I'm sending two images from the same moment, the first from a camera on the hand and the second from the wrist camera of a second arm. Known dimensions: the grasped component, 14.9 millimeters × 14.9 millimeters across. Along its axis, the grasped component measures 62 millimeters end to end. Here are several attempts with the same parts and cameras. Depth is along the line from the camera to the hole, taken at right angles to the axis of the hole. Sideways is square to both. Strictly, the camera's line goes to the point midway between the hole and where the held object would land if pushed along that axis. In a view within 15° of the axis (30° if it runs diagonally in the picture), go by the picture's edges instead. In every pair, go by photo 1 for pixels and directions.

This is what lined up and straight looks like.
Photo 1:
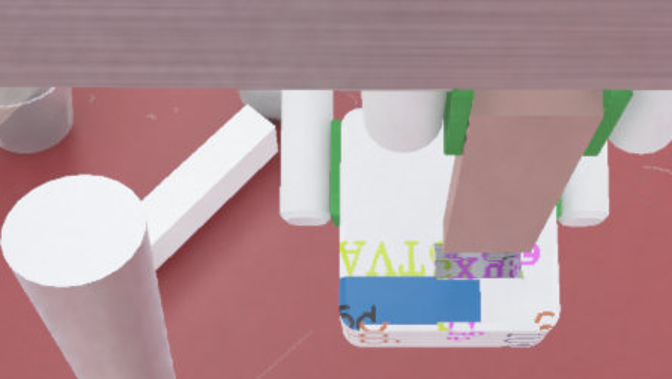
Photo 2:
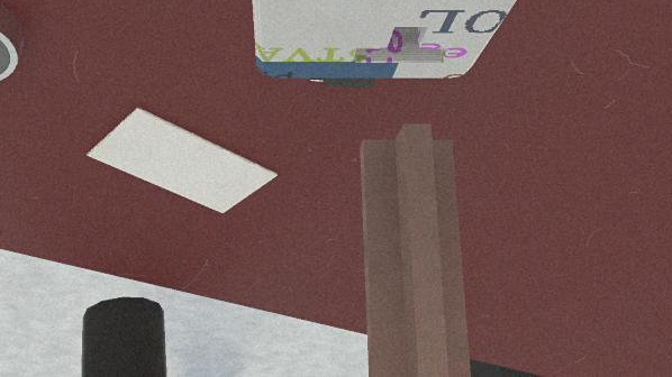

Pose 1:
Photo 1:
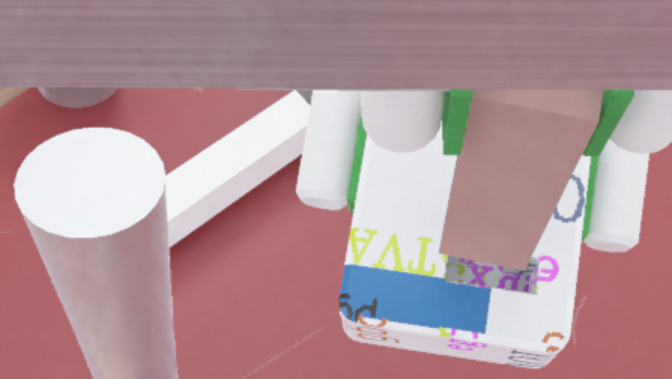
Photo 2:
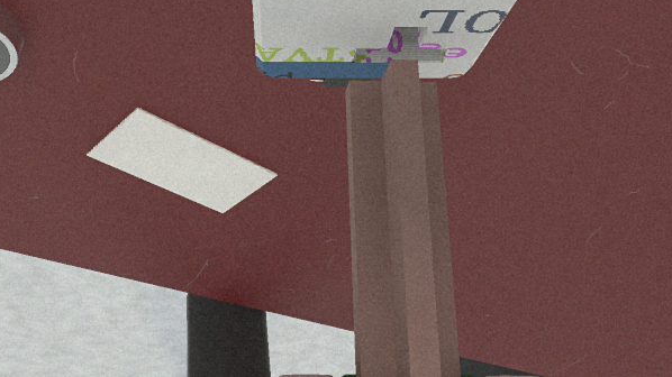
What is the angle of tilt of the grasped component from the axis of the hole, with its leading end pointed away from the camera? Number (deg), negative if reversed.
-1
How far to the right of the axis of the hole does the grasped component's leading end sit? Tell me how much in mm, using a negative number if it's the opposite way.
-2.4
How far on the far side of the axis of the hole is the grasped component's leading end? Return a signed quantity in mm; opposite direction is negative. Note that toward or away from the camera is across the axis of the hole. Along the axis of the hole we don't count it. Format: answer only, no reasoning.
1.4
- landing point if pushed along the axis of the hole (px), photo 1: (485, 231)

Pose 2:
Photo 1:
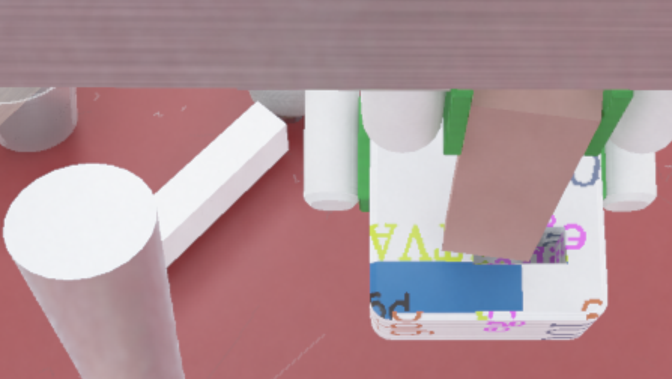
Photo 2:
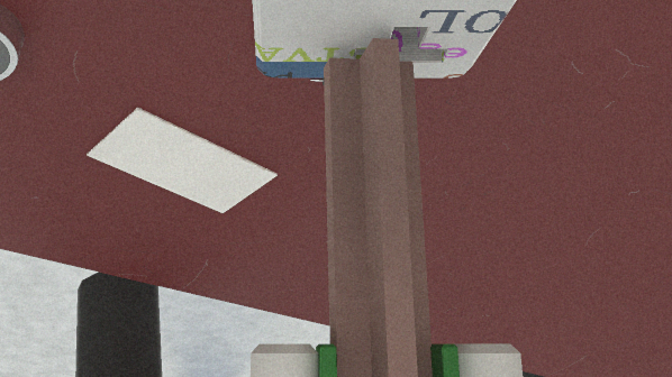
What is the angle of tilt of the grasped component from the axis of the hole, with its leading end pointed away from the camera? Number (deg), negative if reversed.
0
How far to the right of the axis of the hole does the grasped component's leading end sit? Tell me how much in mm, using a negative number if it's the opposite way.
-4.9
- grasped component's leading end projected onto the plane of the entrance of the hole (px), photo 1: (488, 217)

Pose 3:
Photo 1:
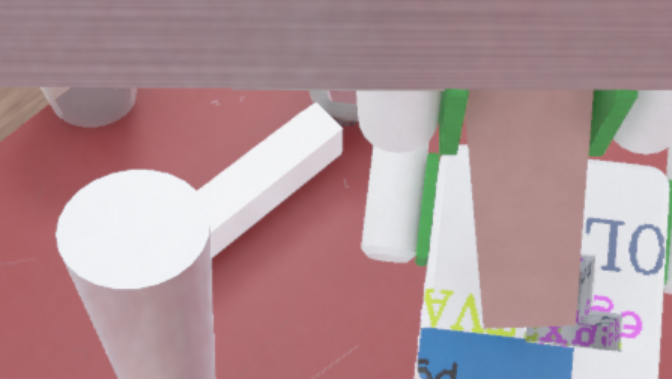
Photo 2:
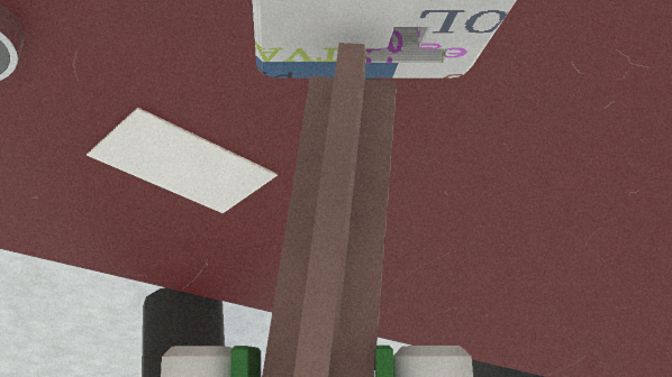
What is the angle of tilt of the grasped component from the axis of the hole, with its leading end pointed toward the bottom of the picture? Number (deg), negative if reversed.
18
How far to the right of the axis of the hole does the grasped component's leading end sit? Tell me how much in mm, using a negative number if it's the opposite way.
-9.0
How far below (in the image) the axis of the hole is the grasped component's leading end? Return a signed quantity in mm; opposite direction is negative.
-1.0
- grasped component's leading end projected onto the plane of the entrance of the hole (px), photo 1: (523, 293)
